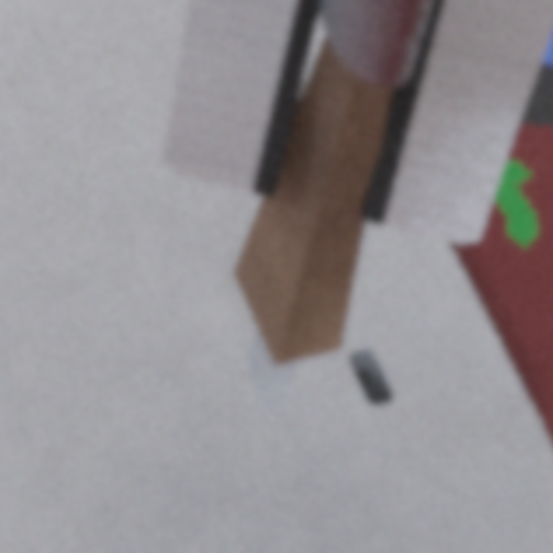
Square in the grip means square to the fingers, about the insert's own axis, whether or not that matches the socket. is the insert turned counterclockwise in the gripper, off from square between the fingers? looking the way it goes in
yes
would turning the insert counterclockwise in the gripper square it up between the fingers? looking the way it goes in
no
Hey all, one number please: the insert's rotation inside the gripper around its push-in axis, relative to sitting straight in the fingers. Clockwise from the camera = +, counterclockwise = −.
-32°
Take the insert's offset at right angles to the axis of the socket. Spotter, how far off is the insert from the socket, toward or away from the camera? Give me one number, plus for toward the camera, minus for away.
+6 mm
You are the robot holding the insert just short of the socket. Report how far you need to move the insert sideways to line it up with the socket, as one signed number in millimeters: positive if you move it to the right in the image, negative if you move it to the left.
+7 mm
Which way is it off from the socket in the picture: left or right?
Left
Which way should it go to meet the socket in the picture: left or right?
Right
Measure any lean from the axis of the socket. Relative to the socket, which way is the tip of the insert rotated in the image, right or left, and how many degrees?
Left, 4 degrees
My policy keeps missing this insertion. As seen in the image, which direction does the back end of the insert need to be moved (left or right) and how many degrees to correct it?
Left, 4 degrees
